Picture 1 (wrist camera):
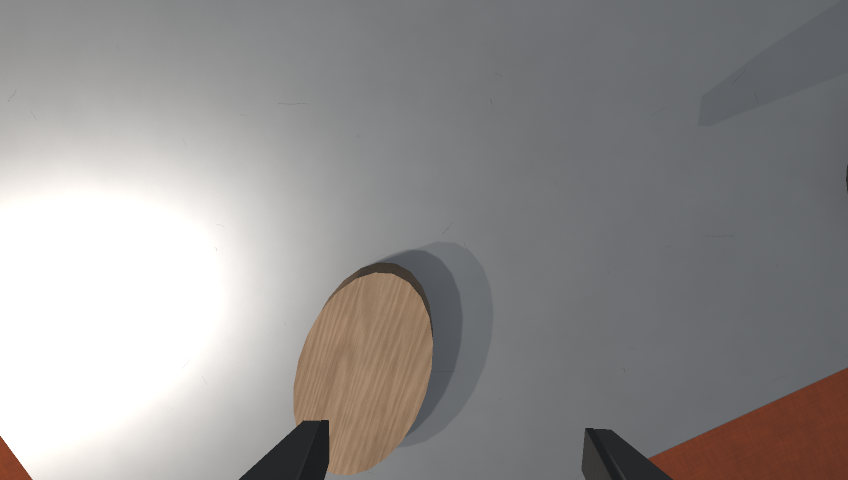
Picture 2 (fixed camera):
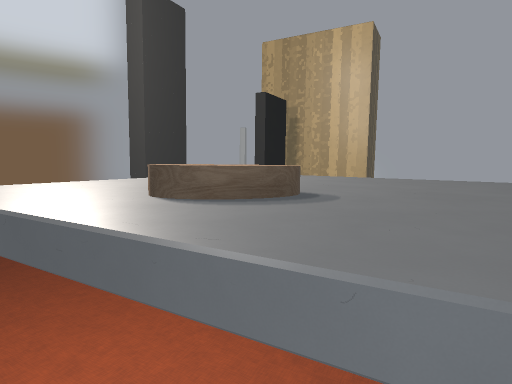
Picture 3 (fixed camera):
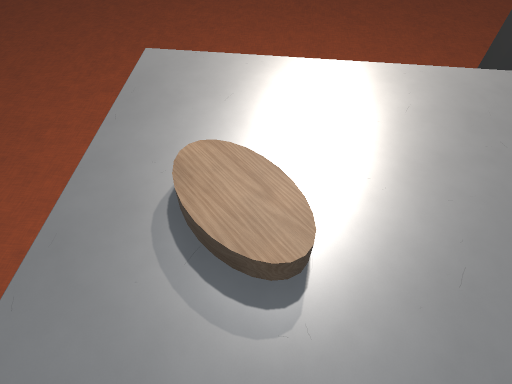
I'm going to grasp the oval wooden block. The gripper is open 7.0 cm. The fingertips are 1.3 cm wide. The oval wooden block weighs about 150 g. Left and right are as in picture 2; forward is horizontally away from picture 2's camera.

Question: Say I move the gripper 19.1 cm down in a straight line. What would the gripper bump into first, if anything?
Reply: Nothing
